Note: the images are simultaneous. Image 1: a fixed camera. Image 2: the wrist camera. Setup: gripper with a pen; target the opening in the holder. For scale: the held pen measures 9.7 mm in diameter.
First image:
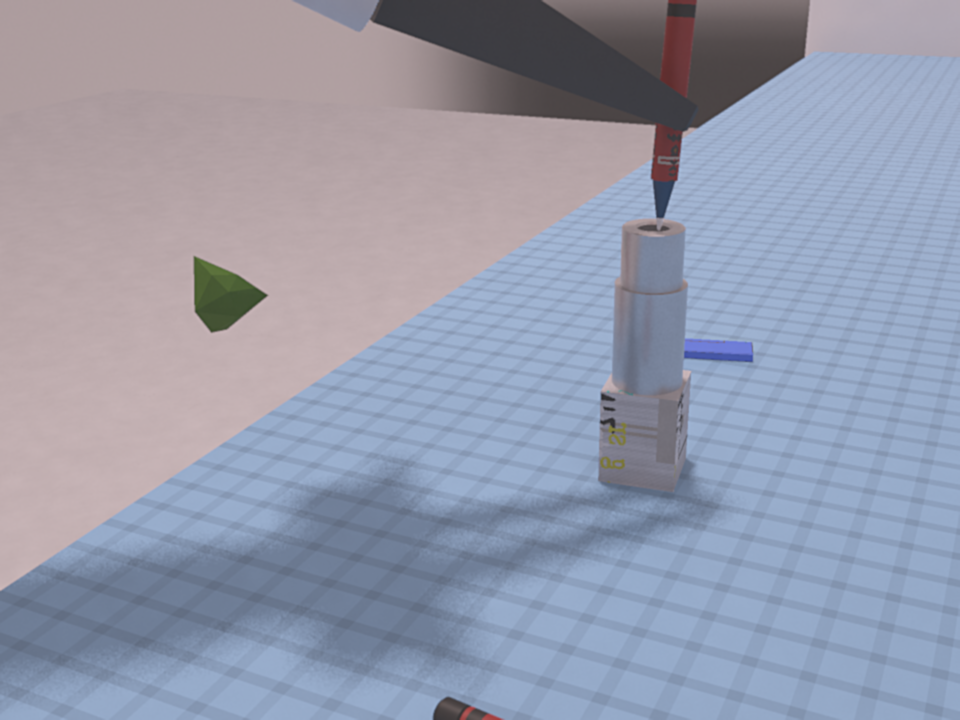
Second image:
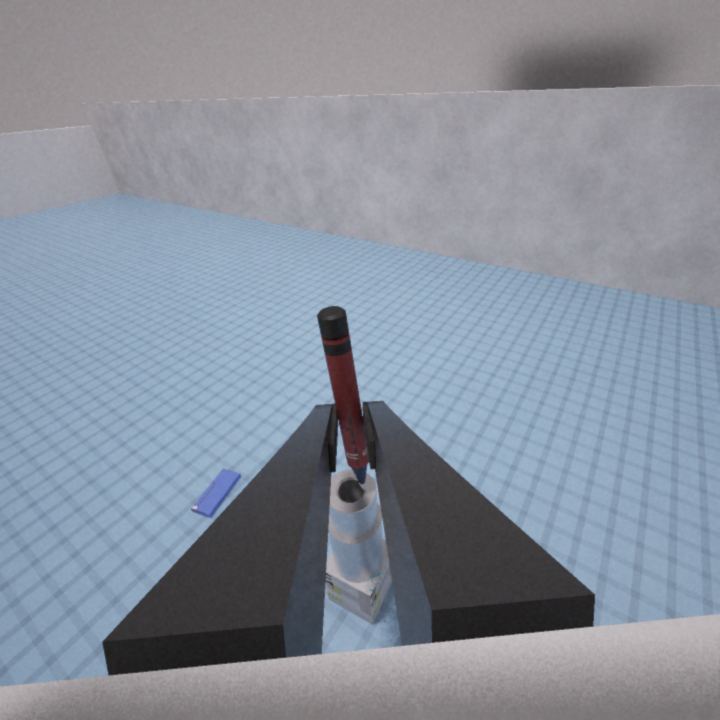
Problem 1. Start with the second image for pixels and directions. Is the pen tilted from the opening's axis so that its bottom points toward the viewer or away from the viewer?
Toward
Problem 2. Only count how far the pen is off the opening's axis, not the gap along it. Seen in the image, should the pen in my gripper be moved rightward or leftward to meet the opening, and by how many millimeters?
Leftward, 6 mm
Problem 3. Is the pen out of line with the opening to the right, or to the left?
right
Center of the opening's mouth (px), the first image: [653, 226]
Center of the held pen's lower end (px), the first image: [658, 230]
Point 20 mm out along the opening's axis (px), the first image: [656, 172]
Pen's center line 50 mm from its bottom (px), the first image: [673, 87]
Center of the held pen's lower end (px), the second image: [363, 488]
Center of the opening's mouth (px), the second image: [351, 489]
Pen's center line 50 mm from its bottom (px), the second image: [347, 401]
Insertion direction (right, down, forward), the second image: [0.04, 0.80, 0.59]
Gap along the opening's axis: 0 mm
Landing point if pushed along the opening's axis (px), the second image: [363, 488]
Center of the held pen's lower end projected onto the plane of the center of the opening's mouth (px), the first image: [658, 230]
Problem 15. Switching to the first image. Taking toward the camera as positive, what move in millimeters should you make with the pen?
-5 mm
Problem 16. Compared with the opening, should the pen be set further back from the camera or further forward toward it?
Further back
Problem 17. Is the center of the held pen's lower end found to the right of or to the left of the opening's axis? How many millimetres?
Right, 2 mm
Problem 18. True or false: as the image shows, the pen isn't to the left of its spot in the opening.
True
